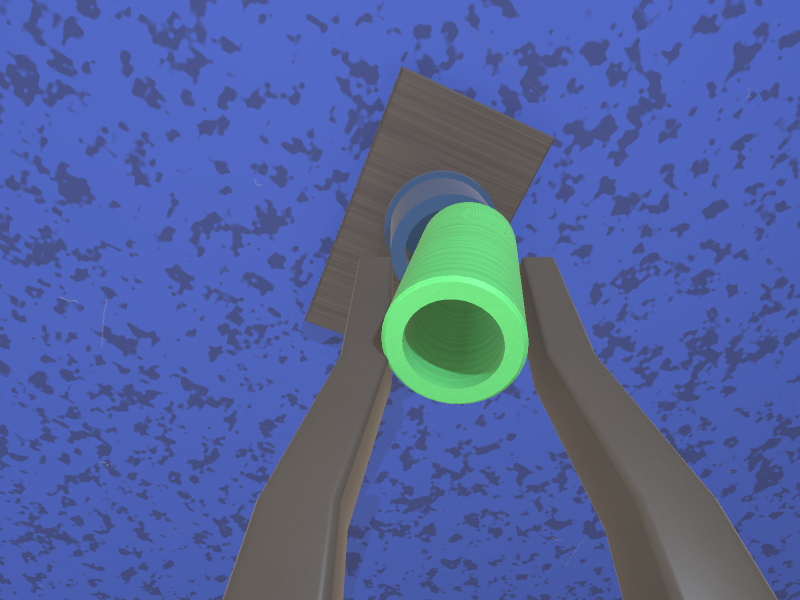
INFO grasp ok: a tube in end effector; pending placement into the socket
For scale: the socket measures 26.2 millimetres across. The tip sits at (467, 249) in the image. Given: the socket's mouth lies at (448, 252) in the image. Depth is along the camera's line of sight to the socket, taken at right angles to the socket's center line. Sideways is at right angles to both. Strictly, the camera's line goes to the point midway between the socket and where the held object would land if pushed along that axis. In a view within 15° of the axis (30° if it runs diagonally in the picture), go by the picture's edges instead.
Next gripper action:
Tilt the tube's back end 10.5° right and 4.7° farther from the camera, pivoting on its tip. Shift the tube 5.3 mm left and 3.0 mm farther from the camera. Then push it straight in.
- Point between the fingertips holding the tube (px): (454, 277)
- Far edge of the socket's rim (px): (463, 288)
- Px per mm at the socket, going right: 3.4
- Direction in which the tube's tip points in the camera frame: [0.17, -0.41, 0.89]
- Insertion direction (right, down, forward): [-0.02, -0.42, 0.91]
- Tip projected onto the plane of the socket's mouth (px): (461, 236)
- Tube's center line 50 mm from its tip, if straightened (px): (509, 338)
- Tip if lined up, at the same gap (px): (453, 265)
